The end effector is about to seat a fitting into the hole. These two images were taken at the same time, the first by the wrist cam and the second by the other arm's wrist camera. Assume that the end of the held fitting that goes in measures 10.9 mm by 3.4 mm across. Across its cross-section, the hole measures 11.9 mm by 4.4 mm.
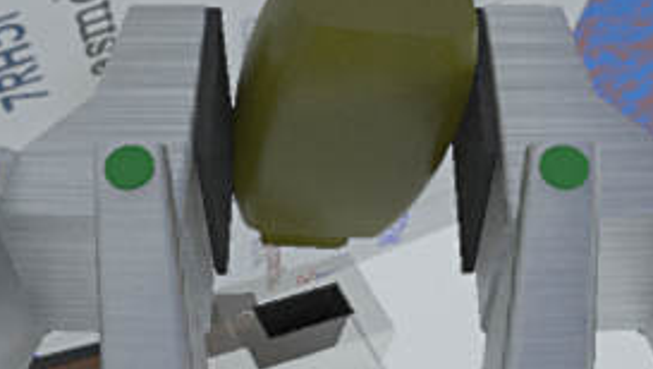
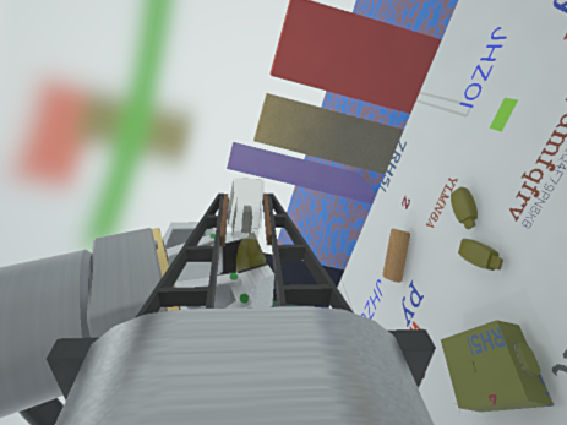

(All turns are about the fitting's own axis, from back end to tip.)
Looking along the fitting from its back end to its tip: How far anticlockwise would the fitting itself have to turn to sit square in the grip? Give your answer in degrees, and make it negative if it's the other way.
-4
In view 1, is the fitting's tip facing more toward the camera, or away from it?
away
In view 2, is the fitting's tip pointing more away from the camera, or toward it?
toward
